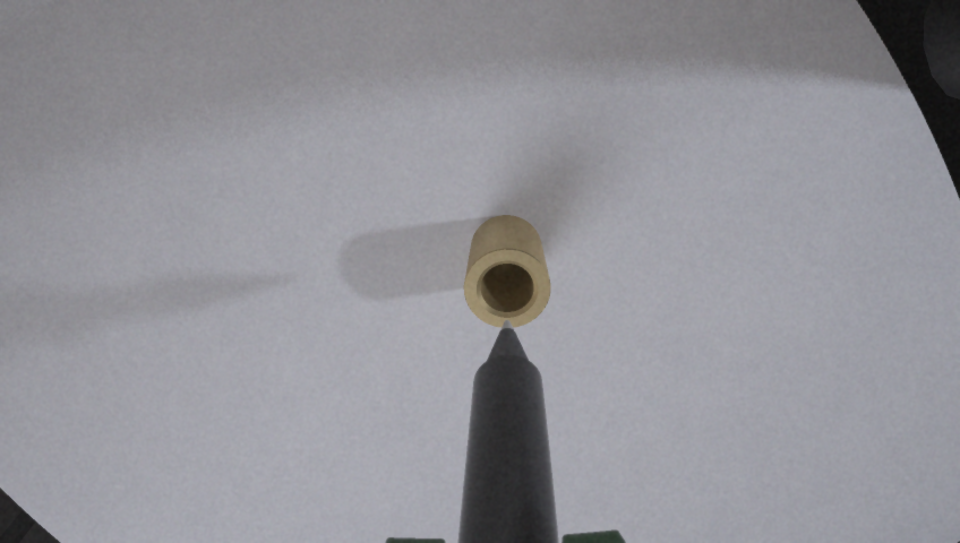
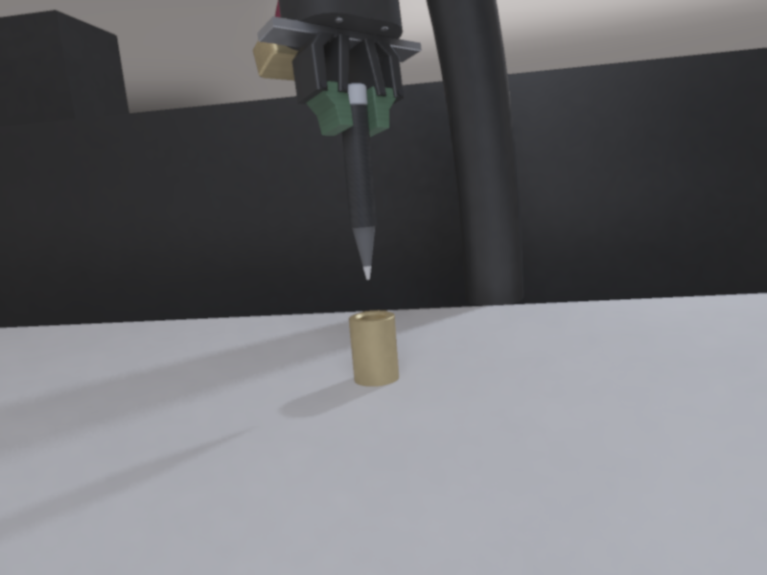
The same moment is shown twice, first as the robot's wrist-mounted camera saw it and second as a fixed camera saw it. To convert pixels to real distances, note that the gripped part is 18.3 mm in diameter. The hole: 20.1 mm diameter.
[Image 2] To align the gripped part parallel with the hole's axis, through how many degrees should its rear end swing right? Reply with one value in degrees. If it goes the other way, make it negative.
0

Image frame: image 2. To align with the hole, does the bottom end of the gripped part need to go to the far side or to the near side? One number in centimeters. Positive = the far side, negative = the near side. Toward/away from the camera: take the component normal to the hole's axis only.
+0.02
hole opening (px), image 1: [507, 289]
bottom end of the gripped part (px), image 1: [507, 322]
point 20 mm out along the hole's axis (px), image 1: [507, 313]
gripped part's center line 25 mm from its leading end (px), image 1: [507, 362]
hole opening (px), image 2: [371, 316]
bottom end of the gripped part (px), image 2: [368, 279]
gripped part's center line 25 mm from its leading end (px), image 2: [365, 243]
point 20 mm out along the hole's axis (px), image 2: [369, 288]
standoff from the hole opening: 2.65 cm
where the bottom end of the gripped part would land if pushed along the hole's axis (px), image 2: [371, 316]
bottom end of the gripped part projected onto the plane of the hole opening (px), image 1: [506, 290]

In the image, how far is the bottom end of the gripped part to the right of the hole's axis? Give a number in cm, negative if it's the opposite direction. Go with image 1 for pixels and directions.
-0.03
